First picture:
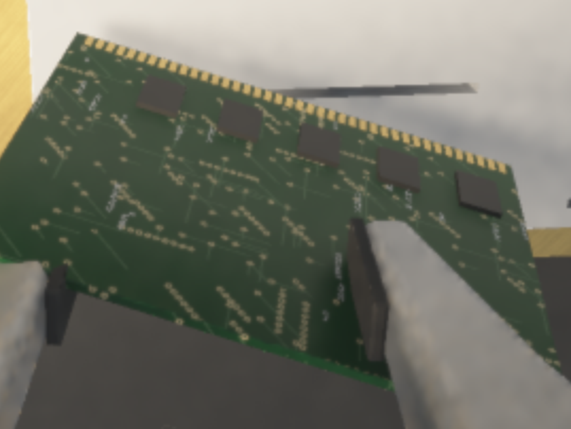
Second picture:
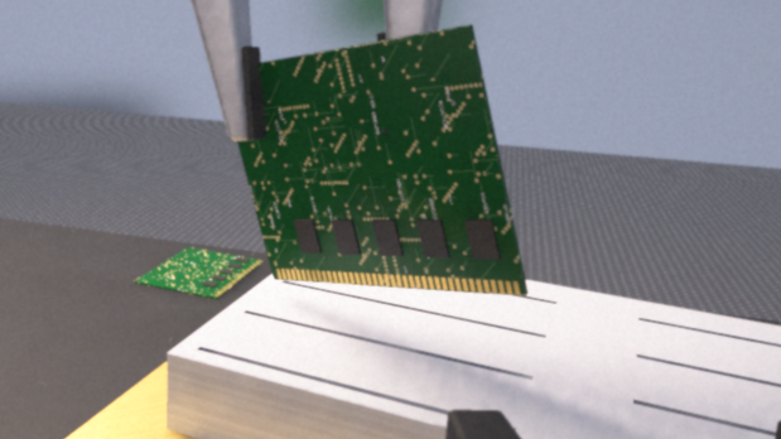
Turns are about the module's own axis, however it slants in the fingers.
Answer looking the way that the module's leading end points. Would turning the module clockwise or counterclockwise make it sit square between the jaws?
counterclockwise
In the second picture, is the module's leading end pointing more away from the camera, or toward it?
away
